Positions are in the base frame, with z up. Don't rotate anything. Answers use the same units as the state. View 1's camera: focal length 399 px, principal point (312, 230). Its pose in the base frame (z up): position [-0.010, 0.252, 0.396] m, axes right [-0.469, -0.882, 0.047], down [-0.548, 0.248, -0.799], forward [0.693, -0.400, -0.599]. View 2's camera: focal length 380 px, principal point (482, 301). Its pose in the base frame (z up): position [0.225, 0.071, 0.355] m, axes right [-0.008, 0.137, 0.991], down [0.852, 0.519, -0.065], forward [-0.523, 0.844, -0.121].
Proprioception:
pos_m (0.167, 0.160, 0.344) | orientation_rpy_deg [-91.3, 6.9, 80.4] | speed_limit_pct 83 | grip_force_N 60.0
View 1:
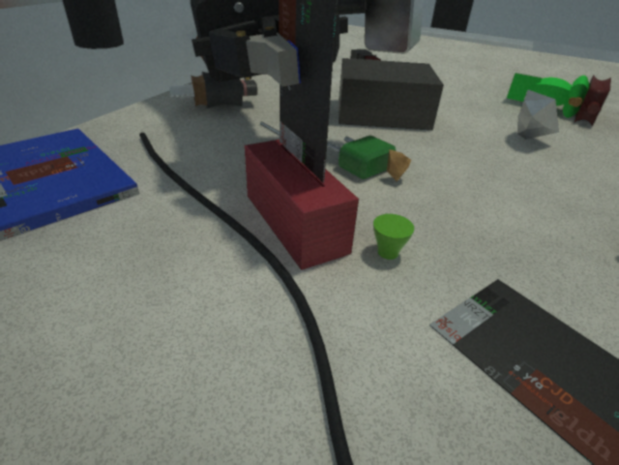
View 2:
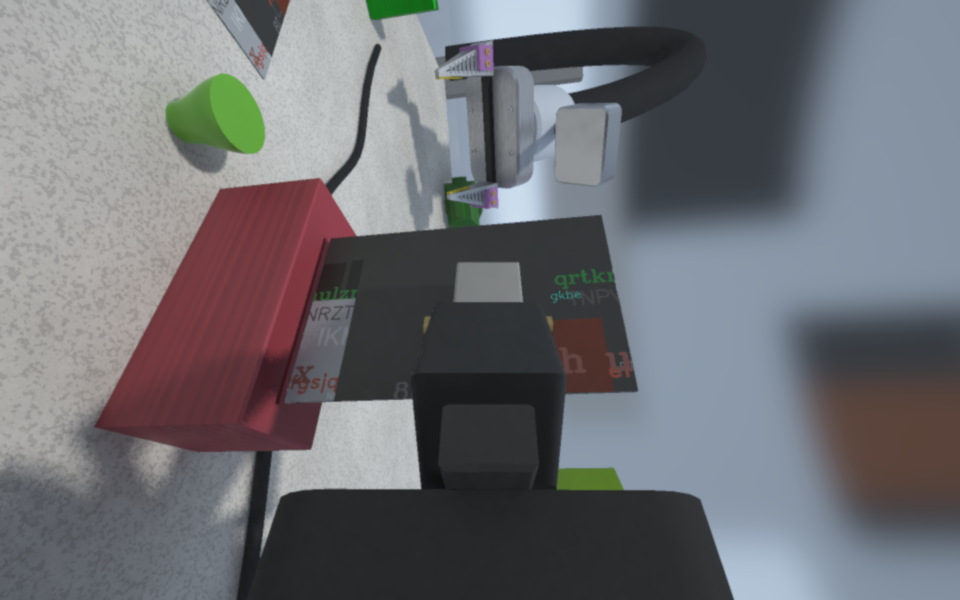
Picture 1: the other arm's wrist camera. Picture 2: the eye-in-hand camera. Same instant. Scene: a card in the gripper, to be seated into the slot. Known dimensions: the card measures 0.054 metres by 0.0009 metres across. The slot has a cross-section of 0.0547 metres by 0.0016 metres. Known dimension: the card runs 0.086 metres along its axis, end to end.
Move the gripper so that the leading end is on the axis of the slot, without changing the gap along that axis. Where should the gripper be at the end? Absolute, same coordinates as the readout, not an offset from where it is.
(0.167, 0.160, 0.344)
